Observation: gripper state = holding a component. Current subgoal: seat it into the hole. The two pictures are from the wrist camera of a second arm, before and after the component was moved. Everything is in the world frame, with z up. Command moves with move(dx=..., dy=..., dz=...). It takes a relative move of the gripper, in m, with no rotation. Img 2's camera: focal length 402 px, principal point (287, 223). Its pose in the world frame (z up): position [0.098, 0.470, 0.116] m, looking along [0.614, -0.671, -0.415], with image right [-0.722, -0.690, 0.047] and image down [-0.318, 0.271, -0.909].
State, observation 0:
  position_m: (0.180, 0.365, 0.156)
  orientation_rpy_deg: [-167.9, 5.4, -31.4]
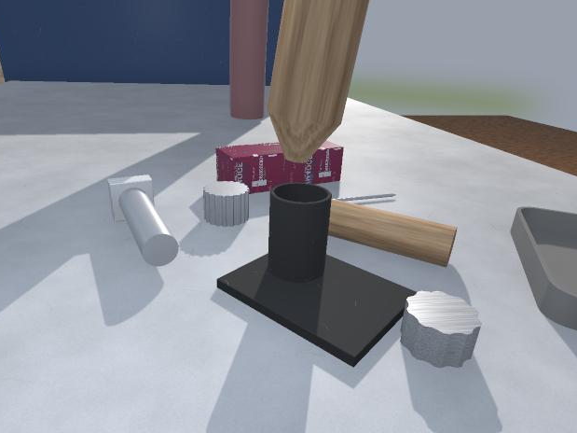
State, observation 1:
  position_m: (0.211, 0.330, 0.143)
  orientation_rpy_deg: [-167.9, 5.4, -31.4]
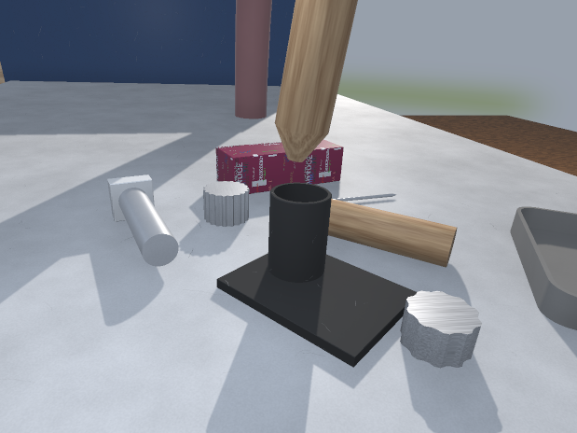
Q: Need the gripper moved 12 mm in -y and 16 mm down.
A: move(dx=0.000, dy=-0.012, dz=-0.016)

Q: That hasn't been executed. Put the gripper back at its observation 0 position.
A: move(dx=-0.031, dy=0.035, dz=0.013)

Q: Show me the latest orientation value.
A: [-167.9, 5.4, -31.4]
